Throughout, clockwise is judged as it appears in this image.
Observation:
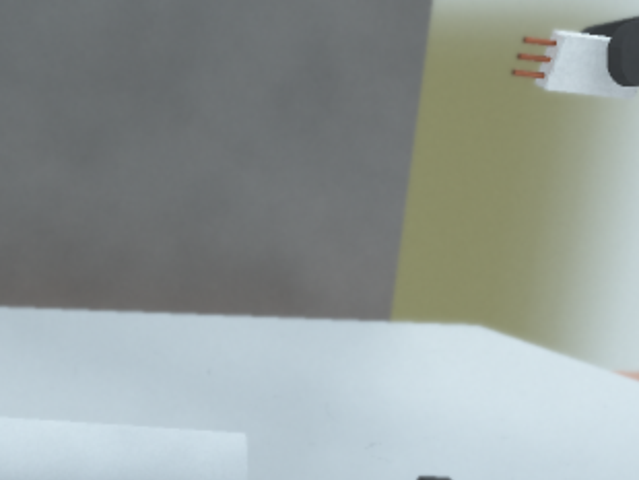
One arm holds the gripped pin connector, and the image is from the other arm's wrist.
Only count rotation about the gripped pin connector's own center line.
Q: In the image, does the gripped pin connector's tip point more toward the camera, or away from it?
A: toward
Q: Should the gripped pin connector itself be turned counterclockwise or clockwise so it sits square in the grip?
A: counterclockwise
